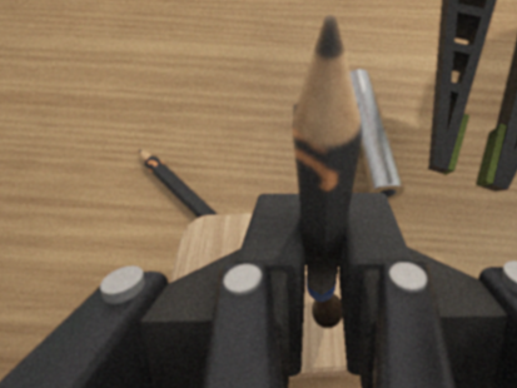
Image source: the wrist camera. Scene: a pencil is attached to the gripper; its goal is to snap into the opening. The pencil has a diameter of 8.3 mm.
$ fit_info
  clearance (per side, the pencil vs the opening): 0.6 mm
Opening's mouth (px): (327, 309)
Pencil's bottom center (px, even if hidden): (321, 285)
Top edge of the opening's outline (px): (327, 291)
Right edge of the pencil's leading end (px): (332, 285)
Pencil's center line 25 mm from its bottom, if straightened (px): (322, 258)
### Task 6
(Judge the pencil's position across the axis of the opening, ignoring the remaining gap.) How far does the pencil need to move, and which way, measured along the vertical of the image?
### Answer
5 mm toward the bottom
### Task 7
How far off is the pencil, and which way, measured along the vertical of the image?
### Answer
5 mm toward the top
